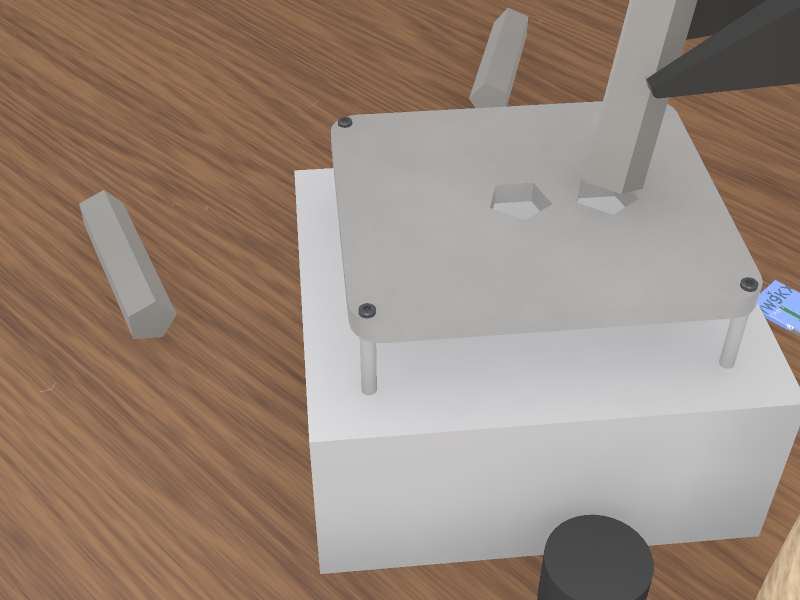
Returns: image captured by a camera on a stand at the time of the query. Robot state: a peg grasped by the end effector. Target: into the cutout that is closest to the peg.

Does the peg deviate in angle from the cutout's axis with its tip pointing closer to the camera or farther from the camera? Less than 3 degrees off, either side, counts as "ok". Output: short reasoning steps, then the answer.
If it were straight, the peg would be seen about 54° from end-on
It's seen about 72° from end-on
Its back end leans 72 - 54 = 18° farther from the camera, so its tip points closer to the camera
Answer: Closer
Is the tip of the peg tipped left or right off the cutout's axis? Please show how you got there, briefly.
Tip at [610, 181]
50 mm back along its center line: [651, 34]
If it were straight, that would be at [631, 48]
The difference has a component of 17.3 px right
At about 3.29 px/mm, that's 17.3 / 3.29 = 5.3 mm
Its back end leans asin(5.3 / 50) = 6° that way, so its tip points left
Answer: Left
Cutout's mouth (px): [605, 194]
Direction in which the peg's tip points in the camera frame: [-0.17, 0.88, 0.44]
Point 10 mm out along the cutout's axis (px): [609, 170]
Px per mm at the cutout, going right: 3.0
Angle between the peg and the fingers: 57 degrees
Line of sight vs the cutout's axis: 54 degrees
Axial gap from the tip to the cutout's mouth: 4.7 mm
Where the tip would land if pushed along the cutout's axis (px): [608, 192]
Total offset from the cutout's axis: 1.5 mm
